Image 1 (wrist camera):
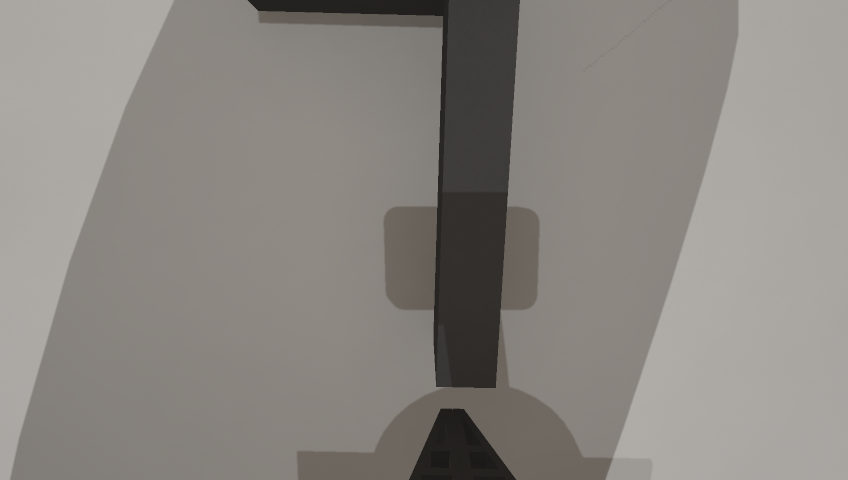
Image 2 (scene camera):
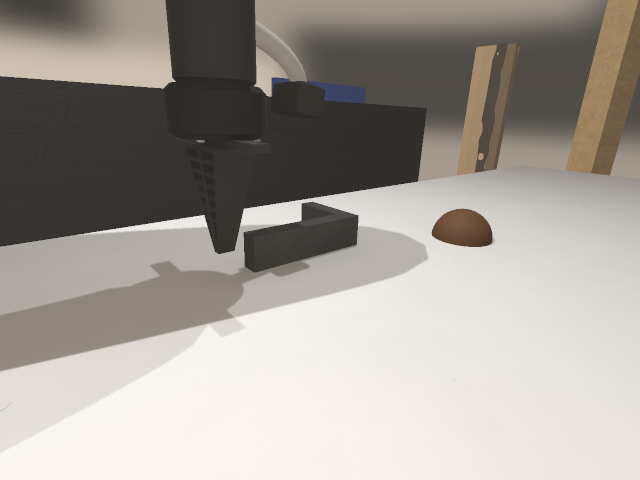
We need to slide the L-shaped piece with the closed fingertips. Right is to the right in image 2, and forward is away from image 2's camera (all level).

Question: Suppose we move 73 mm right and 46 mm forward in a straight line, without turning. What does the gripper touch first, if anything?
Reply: The L-shaped piece
